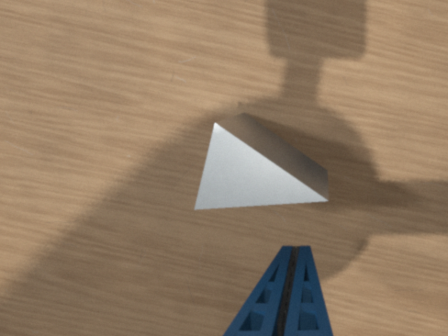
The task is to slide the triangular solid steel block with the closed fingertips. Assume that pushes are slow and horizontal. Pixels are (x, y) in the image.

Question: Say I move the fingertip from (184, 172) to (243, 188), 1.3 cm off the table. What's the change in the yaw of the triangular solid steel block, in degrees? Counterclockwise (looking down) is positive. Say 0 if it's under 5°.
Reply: 34
